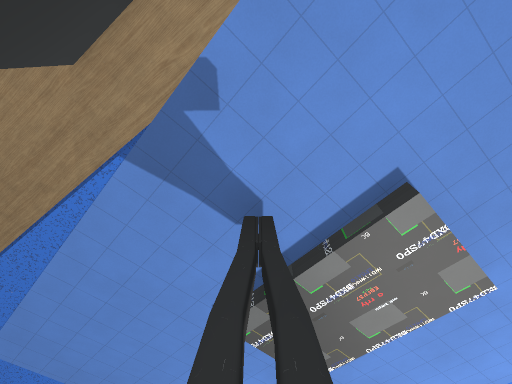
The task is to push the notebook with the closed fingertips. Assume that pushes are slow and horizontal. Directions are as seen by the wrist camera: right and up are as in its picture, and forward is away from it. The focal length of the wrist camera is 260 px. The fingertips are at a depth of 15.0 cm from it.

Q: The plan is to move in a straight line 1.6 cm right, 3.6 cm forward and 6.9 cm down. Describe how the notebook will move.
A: It slides, and turns counterclockwise by about 25° (seen from above).

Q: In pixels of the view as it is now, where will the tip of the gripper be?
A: (280, 317)

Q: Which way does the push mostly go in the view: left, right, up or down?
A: down

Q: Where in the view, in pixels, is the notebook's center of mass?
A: (349, 301)

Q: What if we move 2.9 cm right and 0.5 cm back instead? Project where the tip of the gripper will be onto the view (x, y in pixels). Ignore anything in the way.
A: (311, 229)

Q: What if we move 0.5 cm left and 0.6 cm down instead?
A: (248, 238)
